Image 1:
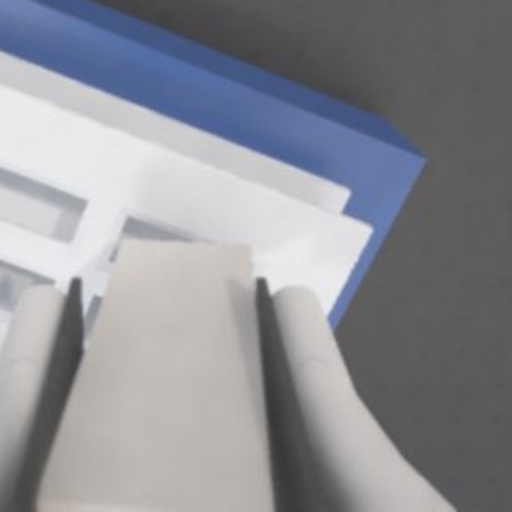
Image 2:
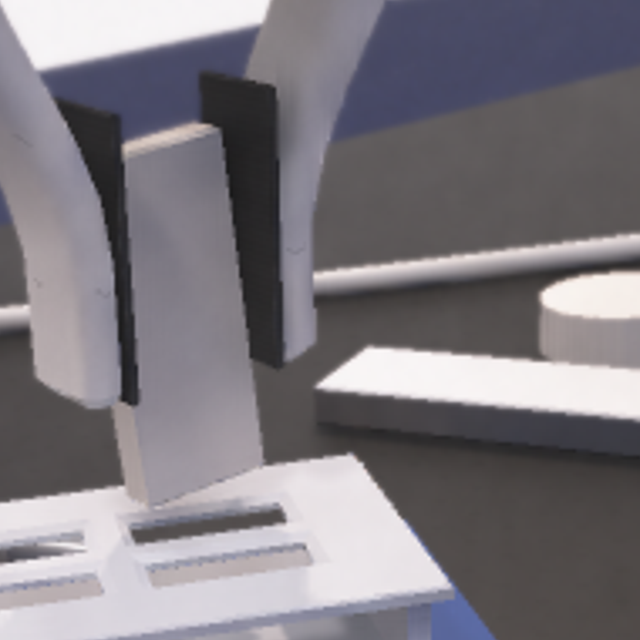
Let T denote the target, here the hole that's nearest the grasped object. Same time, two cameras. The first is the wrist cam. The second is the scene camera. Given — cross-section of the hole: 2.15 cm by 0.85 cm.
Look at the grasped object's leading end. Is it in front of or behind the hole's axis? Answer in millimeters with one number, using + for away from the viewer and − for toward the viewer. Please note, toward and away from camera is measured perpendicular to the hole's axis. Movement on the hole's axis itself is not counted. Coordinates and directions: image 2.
3.3
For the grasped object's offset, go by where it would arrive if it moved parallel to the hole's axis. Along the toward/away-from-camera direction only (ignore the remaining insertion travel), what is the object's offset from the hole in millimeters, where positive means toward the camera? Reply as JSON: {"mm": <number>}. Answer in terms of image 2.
{"mm": -3.3}
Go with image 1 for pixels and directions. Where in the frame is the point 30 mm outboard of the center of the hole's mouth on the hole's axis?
(181, 409)
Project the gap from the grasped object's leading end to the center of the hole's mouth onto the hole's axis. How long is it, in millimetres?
3.8 mm
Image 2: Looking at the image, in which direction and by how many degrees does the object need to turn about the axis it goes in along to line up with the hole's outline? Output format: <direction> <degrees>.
clockwise 22.1
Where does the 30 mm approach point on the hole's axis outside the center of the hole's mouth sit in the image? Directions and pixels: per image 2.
(192, 301)
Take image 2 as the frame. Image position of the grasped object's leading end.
(196, 483)
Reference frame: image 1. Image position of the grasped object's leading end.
(186, 258)
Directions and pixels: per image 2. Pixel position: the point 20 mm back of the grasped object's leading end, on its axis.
(175, 343)
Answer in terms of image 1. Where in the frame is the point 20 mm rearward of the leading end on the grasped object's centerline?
(176, 341)
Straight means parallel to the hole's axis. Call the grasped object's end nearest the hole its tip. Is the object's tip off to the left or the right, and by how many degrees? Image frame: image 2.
The right, 3.8°
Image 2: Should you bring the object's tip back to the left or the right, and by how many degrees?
The left, 3.8°
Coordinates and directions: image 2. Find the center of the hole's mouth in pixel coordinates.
(208, 518)
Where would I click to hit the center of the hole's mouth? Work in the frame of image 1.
(181, 265)
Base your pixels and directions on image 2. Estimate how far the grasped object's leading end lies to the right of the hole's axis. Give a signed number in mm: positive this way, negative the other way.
-1.2
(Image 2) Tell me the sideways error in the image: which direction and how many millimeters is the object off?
Left, 1.2 mm
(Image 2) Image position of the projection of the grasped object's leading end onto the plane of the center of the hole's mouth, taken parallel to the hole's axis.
(198, 509)
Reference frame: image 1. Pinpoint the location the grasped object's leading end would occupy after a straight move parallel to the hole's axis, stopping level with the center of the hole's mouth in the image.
(186, 245)
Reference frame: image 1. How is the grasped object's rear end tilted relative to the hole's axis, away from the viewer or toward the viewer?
Toward
